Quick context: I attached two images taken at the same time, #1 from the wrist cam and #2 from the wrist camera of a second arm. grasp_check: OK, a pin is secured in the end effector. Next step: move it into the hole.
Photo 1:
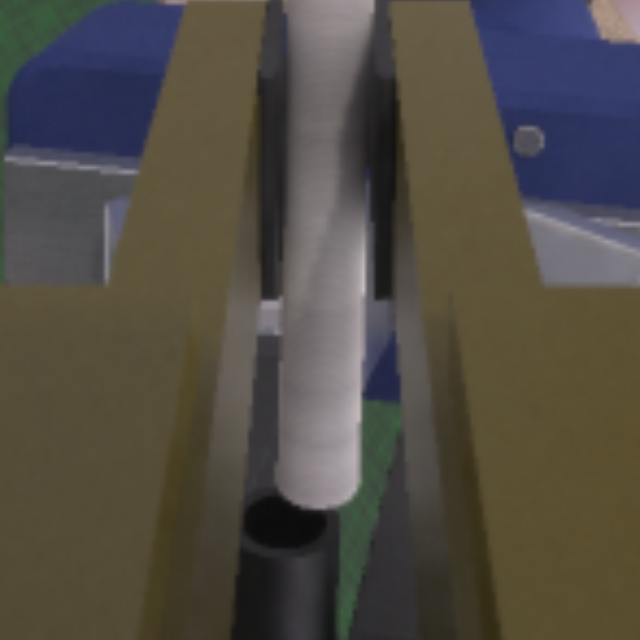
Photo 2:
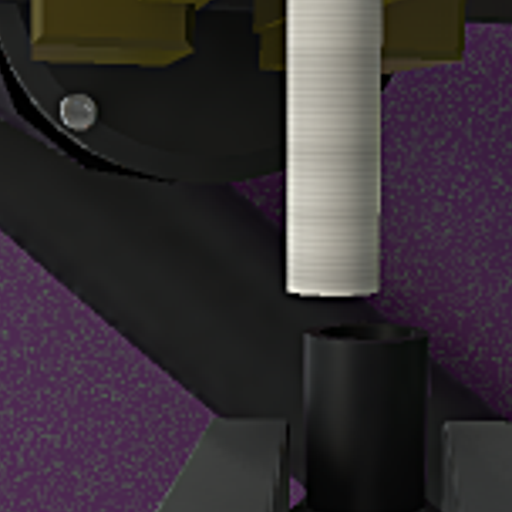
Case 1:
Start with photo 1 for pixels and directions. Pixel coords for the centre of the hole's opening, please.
(284, 521)
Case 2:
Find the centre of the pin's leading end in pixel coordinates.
(317, 482)
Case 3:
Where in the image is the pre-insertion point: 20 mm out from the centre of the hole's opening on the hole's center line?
(288, 318)
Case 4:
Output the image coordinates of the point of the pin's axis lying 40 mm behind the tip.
(329, 65)
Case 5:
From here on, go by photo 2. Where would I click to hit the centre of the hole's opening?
(367, 332)
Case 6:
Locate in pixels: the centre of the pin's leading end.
(333, 290)
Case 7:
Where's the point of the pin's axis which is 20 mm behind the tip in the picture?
(334, 38)
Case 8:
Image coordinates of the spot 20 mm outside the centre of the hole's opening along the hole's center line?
(370, 84)
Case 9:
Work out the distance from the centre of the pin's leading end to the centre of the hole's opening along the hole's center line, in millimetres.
4 mm
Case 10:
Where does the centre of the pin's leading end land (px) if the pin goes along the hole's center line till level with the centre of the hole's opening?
(333, 333)
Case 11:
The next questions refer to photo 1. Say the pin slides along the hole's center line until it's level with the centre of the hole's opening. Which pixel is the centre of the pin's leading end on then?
(316, 517)
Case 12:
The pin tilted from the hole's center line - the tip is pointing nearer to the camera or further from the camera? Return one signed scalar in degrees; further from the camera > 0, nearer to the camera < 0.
1
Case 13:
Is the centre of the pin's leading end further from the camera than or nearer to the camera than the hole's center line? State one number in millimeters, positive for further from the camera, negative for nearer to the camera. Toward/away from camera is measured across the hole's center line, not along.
1
